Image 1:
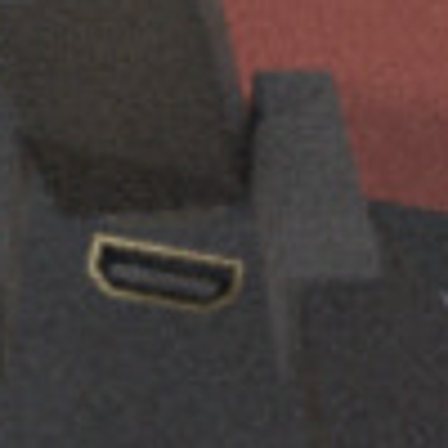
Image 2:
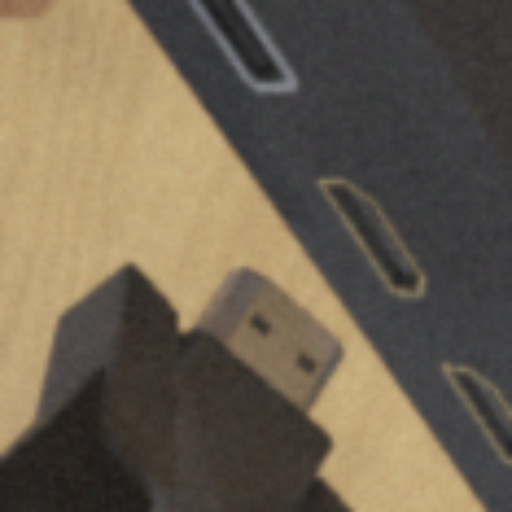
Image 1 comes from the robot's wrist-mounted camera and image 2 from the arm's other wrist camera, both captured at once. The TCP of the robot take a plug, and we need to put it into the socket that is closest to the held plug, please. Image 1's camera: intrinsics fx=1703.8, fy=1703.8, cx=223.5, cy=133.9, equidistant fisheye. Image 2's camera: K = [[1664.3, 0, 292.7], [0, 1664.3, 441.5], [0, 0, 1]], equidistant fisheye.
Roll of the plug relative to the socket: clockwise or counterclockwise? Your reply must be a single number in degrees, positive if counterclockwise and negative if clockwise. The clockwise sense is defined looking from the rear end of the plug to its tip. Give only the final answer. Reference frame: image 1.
13
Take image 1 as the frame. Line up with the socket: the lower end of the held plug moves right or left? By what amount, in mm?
1.1 mm left
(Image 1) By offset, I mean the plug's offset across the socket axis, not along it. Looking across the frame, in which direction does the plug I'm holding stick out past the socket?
To the right.
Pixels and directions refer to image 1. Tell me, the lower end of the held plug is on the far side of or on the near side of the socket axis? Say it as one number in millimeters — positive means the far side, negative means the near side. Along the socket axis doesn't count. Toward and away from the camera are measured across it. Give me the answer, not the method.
3.4
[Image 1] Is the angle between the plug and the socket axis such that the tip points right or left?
right
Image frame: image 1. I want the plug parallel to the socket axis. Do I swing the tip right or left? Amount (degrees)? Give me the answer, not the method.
7° left
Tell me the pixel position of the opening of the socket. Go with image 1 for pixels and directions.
x=163, y=276
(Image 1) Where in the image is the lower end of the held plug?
x=168, y=205
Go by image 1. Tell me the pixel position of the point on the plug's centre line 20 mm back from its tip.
x=134, y=108
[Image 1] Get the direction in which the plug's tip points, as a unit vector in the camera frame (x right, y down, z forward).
[0.12, 0.47, 0.87]
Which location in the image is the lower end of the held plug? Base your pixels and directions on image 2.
x=294, y=310
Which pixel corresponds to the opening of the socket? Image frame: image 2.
x=377, y=238
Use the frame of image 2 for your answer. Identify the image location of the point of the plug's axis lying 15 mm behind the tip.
x=213, y=436
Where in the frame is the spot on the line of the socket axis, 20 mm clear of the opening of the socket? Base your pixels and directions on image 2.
x=259, y=388
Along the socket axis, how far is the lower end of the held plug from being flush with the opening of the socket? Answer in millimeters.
10.2 mm
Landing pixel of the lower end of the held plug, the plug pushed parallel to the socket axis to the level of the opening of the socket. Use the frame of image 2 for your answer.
x=352, y=236
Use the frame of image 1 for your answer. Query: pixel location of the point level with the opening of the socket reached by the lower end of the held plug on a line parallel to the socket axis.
x=171, y=245
